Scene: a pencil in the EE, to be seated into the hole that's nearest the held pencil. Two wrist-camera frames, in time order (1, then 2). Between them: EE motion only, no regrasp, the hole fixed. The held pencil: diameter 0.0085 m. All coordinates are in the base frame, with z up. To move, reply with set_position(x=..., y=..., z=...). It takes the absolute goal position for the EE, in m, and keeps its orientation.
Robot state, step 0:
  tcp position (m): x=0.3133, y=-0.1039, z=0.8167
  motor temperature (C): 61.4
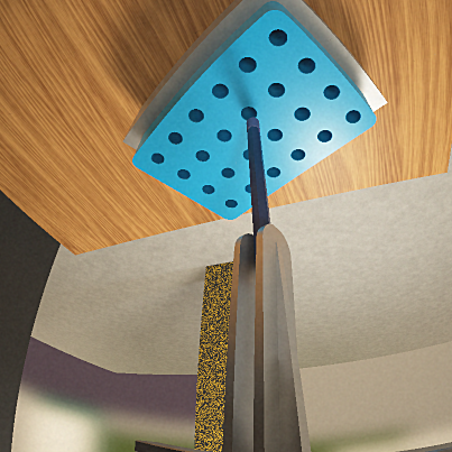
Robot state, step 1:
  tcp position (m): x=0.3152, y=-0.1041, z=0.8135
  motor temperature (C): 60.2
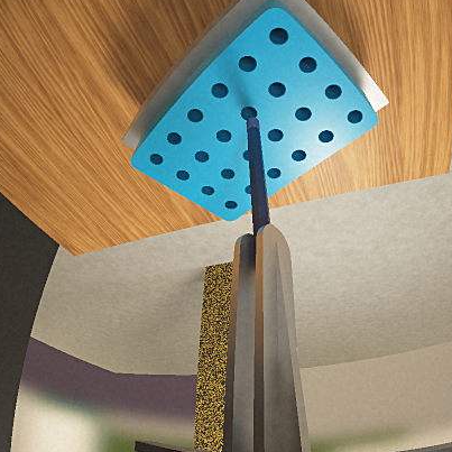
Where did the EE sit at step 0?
x=0.3133, y=-0.1039, z=0.8167
